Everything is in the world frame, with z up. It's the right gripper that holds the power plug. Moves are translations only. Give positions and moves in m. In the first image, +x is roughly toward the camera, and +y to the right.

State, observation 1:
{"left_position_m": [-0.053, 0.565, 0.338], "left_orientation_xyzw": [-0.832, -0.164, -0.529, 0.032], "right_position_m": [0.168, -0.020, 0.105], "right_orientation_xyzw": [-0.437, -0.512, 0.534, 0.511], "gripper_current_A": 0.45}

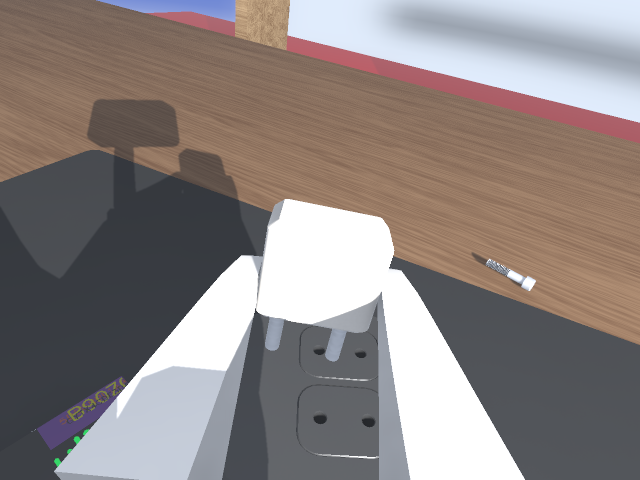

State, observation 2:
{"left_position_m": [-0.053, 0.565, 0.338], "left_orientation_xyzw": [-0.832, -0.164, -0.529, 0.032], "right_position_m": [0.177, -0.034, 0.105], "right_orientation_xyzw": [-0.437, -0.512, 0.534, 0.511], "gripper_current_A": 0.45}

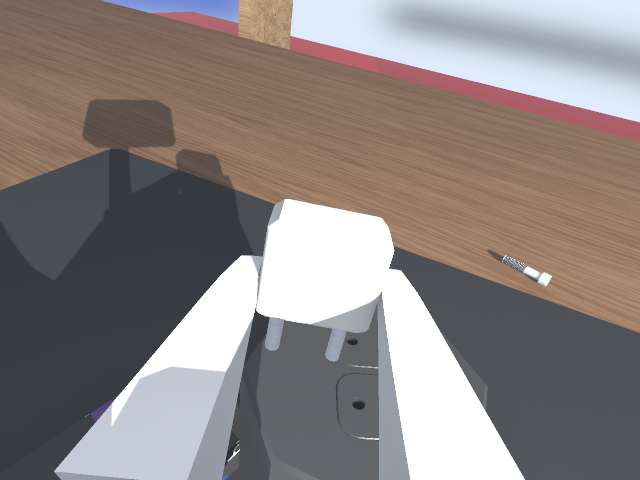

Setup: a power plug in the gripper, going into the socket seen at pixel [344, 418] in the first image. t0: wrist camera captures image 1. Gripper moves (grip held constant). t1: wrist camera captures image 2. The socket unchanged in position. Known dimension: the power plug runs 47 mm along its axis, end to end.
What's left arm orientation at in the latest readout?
[-0.832, -0.164, -0.529, 0.032]

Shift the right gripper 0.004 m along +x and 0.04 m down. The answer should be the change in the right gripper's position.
[0.004, 0.000, -0.040]
